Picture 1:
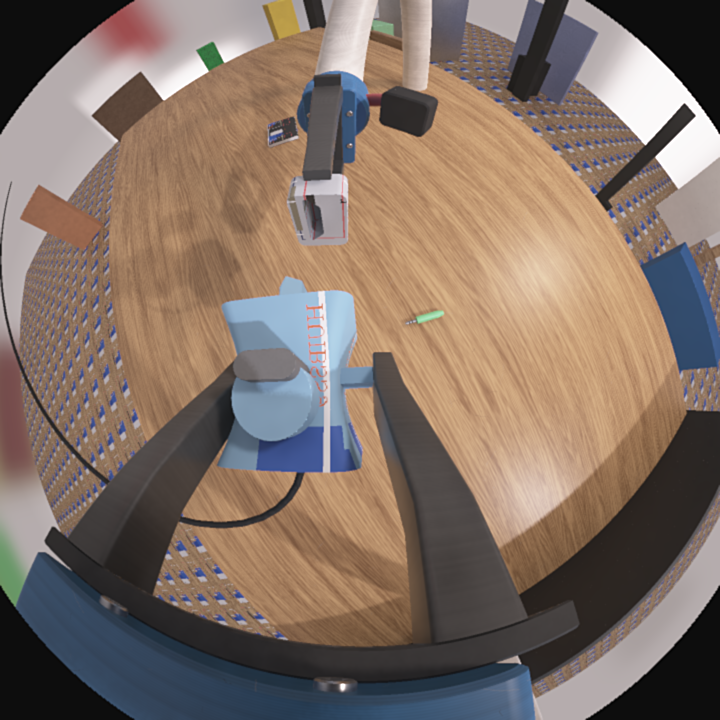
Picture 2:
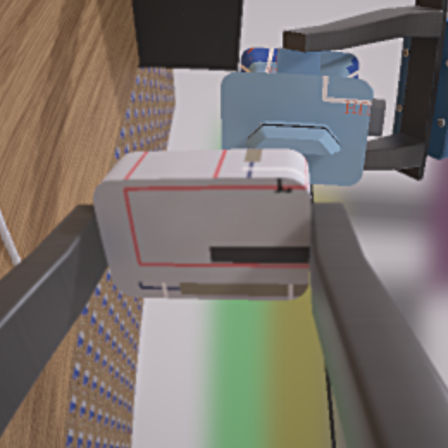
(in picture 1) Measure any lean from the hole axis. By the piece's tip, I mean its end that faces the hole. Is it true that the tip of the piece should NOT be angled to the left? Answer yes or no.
yes
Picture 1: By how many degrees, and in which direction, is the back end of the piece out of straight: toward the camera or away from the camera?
3°, toward the camera
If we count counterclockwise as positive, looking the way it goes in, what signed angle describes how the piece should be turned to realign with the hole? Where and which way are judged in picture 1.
-3°
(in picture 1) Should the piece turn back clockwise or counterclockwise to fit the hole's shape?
clockwise
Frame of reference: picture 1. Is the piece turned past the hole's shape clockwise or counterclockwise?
counterclockwise
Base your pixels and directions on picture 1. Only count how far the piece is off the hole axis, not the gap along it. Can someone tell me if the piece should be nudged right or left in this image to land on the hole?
It should be nudged right.
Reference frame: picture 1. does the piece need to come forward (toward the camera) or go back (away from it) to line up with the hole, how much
back, 18 mm
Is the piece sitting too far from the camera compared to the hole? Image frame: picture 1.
No
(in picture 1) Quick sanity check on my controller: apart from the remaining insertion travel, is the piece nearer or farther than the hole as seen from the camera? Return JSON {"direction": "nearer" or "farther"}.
{"direction": "nearer"}
